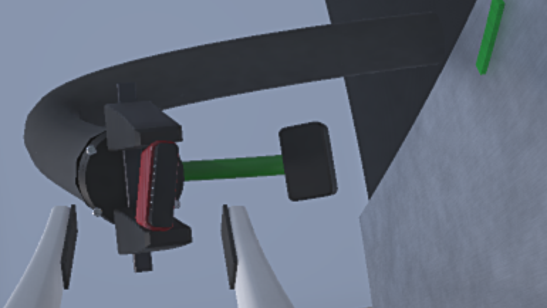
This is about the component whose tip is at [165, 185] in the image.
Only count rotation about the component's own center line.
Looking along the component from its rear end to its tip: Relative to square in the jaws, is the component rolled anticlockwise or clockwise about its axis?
anticlockwise
